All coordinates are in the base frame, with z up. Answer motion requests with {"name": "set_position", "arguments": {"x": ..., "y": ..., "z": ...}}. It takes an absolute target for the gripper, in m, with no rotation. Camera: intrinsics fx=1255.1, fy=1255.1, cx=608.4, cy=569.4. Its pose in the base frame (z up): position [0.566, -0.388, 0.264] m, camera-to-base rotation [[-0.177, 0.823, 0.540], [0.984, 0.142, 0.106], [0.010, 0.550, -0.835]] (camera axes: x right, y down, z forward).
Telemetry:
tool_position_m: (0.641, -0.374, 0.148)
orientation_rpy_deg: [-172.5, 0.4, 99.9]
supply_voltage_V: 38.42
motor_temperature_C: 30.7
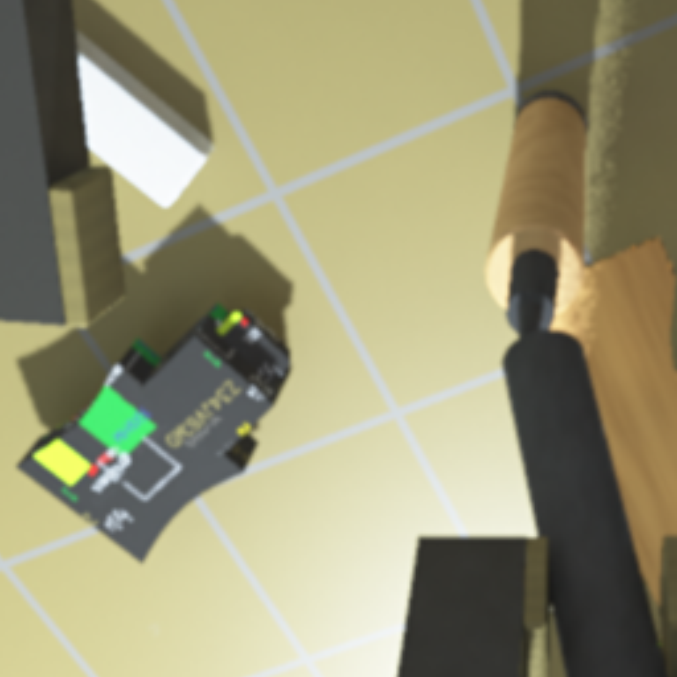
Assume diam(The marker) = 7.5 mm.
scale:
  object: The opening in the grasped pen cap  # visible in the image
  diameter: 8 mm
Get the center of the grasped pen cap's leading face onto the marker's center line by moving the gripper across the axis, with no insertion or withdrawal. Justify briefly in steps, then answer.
Now at (0.641, -0.374, 0.148)
Move by (0.002, -0.002, 0.000)
x: 0.641 + 0.002 = 0.643
y: -0.374 - 0.002 = -0.376
z: 0.148 + 0.000 = 0.148
Answer: {"name": "set_position", "arguments": {"x": 0.643, "y": -0.376, "z": 0.148}}
